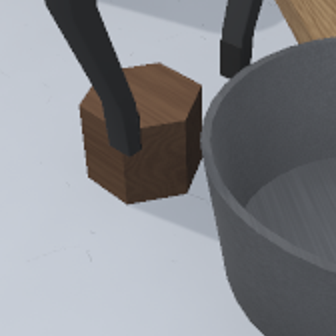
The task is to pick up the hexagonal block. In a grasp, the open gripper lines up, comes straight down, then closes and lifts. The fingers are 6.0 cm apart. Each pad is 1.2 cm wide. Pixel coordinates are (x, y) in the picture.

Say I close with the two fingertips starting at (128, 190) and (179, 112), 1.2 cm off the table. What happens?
It's held firmly, and lifts cleanly.
